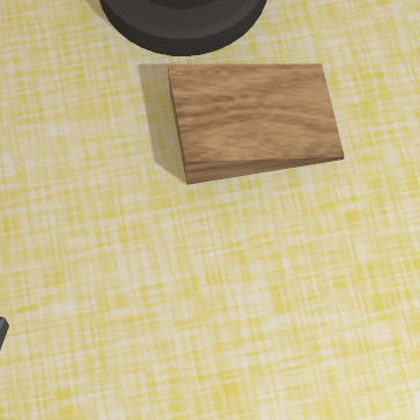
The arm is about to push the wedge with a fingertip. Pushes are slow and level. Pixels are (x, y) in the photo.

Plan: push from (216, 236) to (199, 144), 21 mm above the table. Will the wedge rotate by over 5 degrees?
Yes.
